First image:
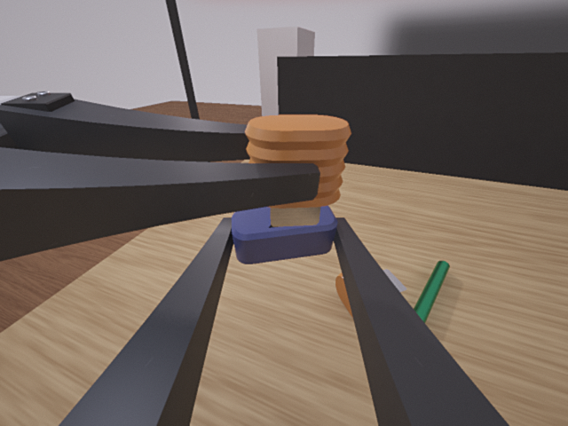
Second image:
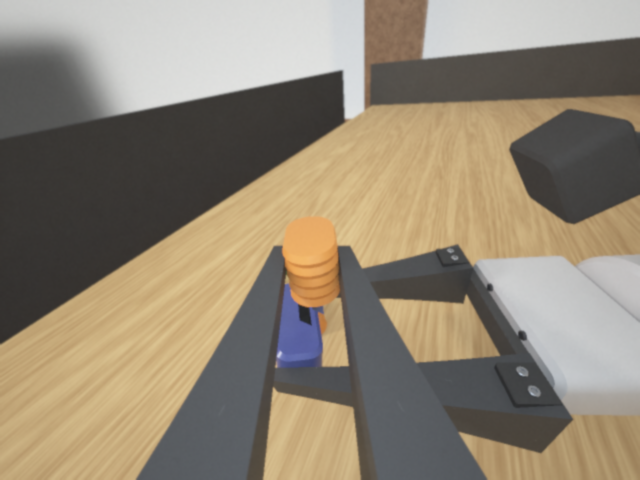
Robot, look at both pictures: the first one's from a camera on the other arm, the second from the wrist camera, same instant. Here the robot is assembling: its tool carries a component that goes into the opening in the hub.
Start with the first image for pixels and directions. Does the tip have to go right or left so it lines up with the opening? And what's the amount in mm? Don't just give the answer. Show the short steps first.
Tip at (294, 222), opening at (289, 221)
Gap along the axis ≈ 6.7 mm
Pushed straight in, it lands at (293, 231)
Its miss has a component of 4.7 px right
Scale that way ≈ 1.89 px/mm
Offset = 4.7 / 1.89 = 2.5 mm
So: left, 2.5 mm

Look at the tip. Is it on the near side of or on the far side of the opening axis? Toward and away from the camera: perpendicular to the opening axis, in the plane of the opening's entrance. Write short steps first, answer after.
The first image: tip at (294, 222), opening at (289, 221)
The second image: tip at (317, 301), opening at (304, 310)
Let g be the gap along the axis, d the offset away from the first image's camera, and s the offset to the right in the first image
s ≈ 2.5 mm
In the first image it looks -0.4 mm out along the axis: 0.74 g + 0.67 d - 0.01 s = -0.4
In the second image it looks 8.4 mm across the axis (right is positive): -0.98 d + 0.19 s = 8.4
Solving: g = 6.8 mm, d = -8.1 mm
So: near side

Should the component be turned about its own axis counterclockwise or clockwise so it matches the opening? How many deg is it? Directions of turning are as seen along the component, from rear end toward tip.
counterclockwise, 6°

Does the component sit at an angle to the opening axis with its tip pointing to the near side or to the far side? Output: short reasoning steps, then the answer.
Tip at (294, 222)
30 mm back along its center line: (296, 165)
If it were straight, that would be at (297, 168)
The difference has a component of 3.6 px to the far side
At about 1.16 px/mm, that's 3.6 / 1.16 = 3.1 mm
Its rear end leans asin(3.1 / 30) = 6° that way, so its tip points to the near side
So: near side
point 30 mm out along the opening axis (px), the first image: (291, 172)
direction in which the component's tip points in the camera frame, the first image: [-0.01, 0.83, 0.56]
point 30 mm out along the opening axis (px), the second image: (303, 272)
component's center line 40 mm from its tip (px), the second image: (310, 246)
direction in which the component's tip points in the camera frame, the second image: [0.09, 0.83, 0.54]
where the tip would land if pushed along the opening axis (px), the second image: (317, 308)
